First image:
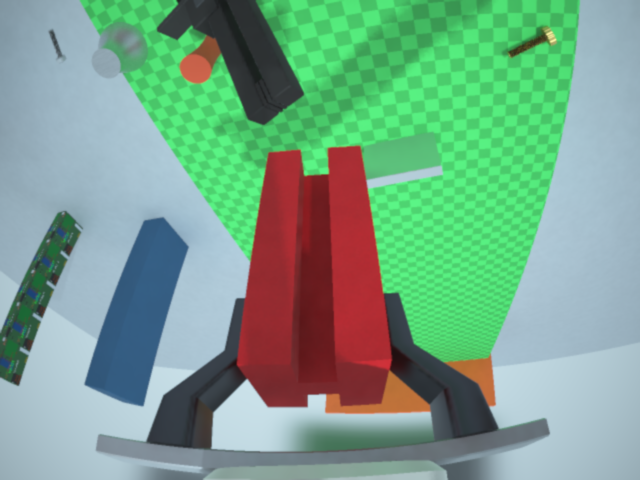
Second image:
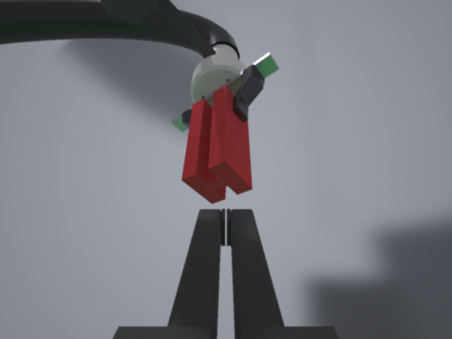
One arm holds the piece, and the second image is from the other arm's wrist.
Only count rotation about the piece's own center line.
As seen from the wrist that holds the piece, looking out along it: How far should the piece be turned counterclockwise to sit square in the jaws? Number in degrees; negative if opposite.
-4
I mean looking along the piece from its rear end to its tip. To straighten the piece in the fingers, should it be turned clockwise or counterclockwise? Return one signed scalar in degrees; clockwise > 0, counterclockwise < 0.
+4
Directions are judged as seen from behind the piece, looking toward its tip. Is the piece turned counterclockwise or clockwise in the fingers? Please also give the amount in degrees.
counterclockwise, 4°
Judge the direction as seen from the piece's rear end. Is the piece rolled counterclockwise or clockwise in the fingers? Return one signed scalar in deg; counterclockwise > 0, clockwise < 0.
+4
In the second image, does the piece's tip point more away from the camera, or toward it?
toward
